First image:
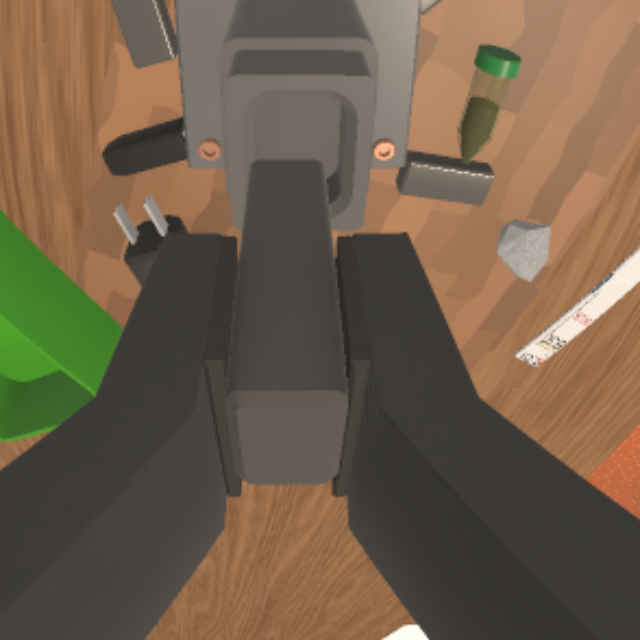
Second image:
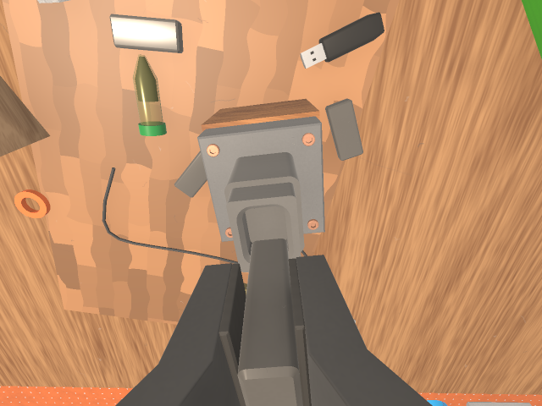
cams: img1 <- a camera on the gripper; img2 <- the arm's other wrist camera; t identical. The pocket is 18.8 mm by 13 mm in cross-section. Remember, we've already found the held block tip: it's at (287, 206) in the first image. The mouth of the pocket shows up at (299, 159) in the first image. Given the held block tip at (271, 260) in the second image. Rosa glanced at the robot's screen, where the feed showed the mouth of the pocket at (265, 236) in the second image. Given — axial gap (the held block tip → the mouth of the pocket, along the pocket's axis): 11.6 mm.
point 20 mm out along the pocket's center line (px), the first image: (302, 249)
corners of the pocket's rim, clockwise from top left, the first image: (252, 99), (348, 100), (341, 212), (256, 212)
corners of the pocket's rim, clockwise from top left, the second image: (239, 212), (284, 207), (289, 259), (249, 263)
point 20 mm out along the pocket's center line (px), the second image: (264, 283)
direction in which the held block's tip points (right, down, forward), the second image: [0.00, -0.45, 0.89]
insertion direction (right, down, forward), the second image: [0.00, -0.45, 0.89]
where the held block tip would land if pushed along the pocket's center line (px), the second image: (271, 236)
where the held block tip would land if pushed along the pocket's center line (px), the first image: (287, 159)
